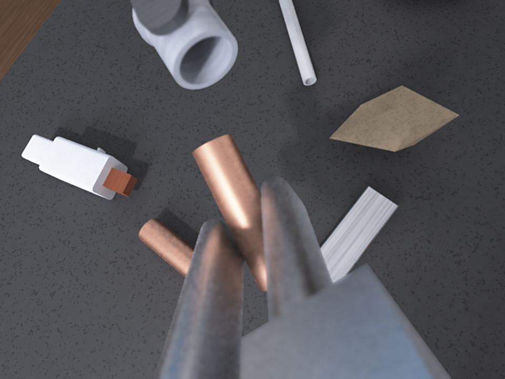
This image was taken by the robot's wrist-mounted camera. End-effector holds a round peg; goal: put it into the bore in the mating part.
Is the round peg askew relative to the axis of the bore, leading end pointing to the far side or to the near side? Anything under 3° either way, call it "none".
Near side
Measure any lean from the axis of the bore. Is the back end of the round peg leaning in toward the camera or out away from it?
away
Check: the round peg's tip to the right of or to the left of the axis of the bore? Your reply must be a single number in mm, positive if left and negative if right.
12
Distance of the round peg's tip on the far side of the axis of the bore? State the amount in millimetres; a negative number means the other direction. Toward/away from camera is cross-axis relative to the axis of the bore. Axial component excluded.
30
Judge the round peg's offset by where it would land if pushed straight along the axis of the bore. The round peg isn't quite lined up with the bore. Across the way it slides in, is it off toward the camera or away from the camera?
away
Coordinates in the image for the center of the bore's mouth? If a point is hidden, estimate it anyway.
(206,61)
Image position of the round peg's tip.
(212,144)
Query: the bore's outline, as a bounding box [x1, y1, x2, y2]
[179, 36, 232, 84]
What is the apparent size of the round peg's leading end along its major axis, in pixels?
44
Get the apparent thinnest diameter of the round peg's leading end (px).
6
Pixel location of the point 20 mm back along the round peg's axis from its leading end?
(237,195)
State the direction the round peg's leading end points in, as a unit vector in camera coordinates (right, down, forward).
[-0.44, -0.90, -0.02]
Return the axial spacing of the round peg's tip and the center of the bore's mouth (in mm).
6
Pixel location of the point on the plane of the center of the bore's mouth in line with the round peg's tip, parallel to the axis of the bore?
(204,132)
